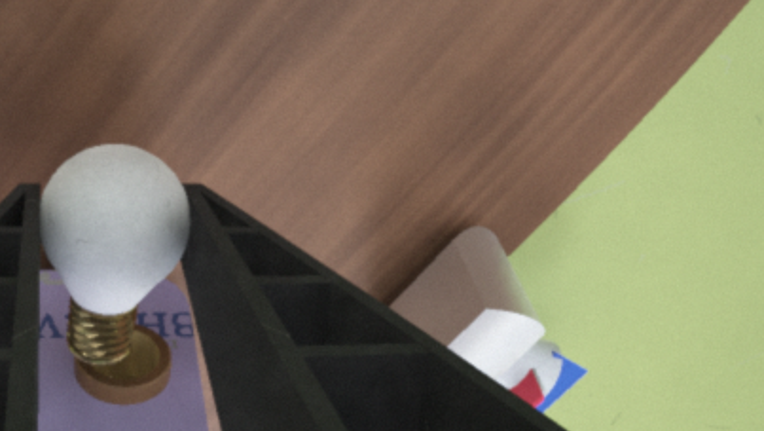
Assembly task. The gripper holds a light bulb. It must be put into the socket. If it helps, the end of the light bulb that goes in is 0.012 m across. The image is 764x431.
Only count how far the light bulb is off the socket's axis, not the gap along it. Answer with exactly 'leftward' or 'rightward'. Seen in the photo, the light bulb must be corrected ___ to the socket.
rightward
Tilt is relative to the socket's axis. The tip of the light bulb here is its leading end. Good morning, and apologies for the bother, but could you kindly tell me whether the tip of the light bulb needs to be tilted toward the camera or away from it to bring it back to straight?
Away
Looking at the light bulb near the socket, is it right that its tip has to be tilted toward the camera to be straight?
No
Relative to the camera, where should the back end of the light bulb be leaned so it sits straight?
Toward the camera
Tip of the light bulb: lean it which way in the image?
Right
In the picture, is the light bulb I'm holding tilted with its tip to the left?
Yes
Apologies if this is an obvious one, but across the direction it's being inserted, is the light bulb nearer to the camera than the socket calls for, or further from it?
nearer
